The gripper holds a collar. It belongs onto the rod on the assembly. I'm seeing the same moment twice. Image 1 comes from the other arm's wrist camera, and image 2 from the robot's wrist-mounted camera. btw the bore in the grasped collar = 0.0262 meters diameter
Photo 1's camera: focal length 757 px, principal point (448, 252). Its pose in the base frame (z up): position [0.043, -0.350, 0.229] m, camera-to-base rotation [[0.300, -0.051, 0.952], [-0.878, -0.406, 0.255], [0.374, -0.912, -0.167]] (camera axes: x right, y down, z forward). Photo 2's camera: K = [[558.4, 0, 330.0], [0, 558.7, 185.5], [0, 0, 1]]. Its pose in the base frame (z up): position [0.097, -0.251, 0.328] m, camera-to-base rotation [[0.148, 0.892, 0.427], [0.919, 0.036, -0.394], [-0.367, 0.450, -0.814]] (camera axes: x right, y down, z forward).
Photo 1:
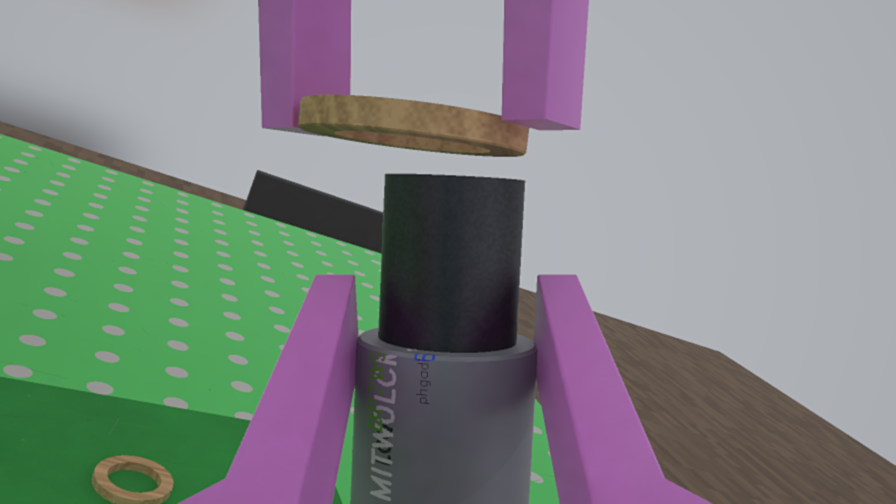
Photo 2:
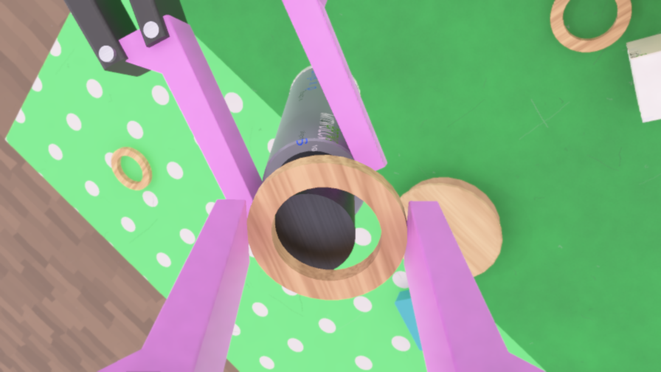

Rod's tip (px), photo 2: (308, 236)
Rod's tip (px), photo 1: (455, 177)
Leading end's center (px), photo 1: (413, 142)
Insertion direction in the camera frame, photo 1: [-0.05, 1.00, 0.07]
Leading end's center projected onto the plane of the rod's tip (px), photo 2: (328, 215)
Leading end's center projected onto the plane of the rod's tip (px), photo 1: (411, 174)
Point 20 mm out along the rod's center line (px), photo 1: (460, 60)
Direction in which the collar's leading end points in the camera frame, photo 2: [0.09, -0.46, 0.88]
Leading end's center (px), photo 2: (327, 225)
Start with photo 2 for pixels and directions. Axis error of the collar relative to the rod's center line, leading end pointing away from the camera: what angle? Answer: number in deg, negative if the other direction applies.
-2.2
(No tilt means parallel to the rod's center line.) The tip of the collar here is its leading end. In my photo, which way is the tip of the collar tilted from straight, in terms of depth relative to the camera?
Toward the camera
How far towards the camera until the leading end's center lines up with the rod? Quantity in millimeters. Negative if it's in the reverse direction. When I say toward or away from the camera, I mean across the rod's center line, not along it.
-6.6
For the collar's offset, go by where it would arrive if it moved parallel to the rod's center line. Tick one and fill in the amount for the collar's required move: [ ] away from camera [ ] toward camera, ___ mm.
Away from camera, 6.6 mm
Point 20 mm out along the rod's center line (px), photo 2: (302, 282)
